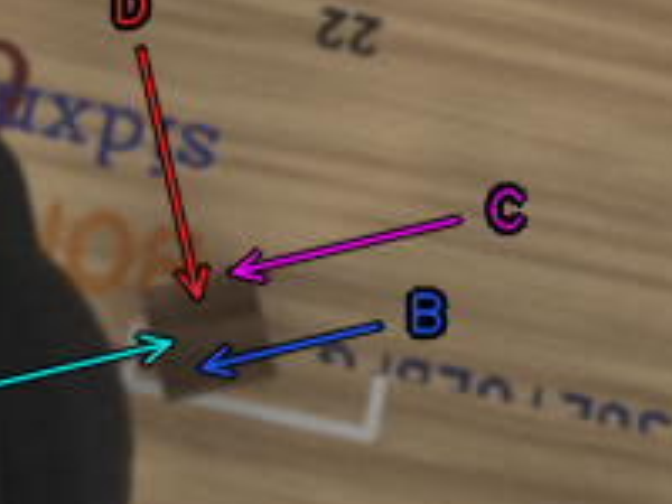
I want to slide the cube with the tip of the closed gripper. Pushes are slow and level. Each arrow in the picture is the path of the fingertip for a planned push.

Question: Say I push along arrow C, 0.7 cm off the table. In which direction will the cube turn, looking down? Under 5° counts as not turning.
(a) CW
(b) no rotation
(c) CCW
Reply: c

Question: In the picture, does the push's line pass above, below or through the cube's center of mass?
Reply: Above it

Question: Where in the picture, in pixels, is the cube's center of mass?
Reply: (208, 334)

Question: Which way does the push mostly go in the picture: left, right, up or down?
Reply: left

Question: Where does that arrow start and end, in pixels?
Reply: From (458, 219) to (234, 272)
